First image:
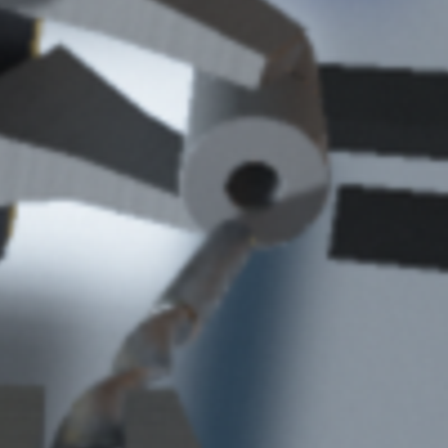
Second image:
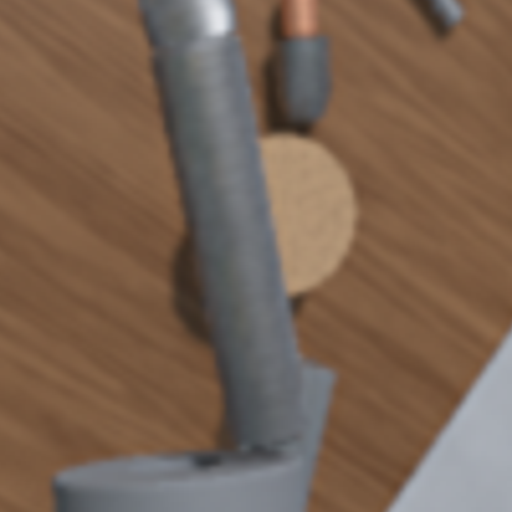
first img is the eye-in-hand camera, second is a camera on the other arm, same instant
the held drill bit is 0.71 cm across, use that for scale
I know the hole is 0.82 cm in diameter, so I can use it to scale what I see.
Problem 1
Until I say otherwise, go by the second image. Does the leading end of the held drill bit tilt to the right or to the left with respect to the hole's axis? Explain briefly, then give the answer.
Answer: Leading end at [272, 436]
30 mm back along its center line: [201, 80]
If it were straight, that would be at [247, 78]
The difference has a component of 48.8 px to the left
At about 12.42 px/mm, that's 48.8 / 12.42 = 3.9 mm
Its rear end leans asin(3.9 / 30) = 7° that way, so its leading end points to the right
=> Right

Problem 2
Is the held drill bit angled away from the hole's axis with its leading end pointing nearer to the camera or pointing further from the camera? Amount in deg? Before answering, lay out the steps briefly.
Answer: If it were straight, the held drill bit would be seen about 84° from end-on
It's seen about 69° from end-on
Its rear end leans 84 - 69 = 15° nearer to the camera, so its leading end points further from the camera
=> Further, 15°
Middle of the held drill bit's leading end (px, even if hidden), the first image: [232, 240]
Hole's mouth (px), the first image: [254, 186]
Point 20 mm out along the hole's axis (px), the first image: [254, 257]
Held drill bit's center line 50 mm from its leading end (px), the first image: [127, 385]
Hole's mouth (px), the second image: [176, 465]
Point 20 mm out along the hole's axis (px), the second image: [157, 236]
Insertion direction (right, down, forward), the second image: [0.08, 0.98, 0.20]
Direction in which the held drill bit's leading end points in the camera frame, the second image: [0.21, 0.87, 0.45]
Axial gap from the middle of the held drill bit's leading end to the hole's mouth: 2.0 mm
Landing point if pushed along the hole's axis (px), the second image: [273, 458]
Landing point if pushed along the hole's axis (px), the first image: [233, 233]
